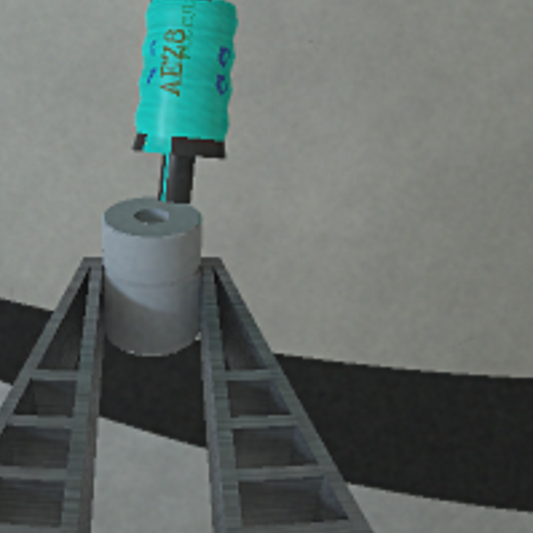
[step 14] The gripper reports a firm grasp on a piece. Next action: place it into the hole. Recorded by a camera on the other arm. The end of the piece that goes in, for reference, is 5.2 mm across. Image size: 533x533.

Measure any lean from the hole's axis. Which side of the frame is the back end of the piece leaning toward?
Right
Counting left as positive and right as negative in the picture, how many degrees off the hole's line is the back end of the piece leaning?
-5°
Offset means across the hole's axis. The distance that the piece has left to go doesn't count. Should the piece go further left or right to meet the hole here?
left
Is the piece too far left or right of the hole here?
right
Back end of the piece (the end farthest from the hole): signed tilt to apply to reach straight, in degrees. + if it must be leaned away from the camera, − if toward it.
-20°
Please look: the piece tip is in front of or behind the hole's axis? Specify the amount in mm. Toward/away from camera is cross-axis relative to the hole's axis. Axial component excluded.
8 mm in front
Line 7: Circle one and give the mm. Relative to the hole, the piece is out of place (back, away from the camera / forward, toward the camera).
Forward, toward the camera, 8 mm
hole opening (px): [151, 215]
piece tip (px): [174, 201]
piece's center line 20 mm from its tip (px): [186, 76]
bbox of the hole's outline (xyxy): [134, 208, 169, 223]
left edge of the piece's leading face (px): [157, 200]
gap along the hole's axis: 6 mm
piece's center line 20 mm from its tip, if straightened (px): [175, 79]
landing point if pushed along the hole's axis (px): [173, 235]
